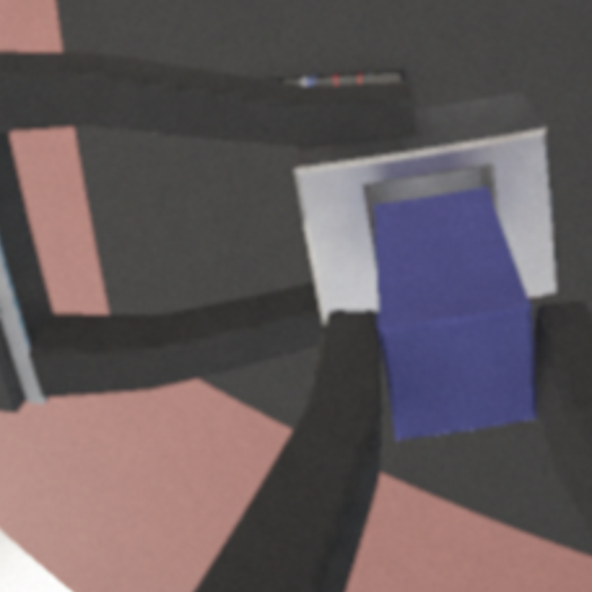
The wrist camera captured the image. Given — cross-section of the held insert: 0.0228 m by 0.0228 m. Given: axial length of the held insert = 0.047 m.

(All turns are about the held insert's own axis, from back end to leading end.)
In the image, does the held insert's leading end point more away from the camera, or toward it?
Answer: away
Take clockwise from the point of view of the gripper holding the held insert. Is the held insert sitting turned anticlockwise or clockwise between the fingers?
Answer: anticlockwise
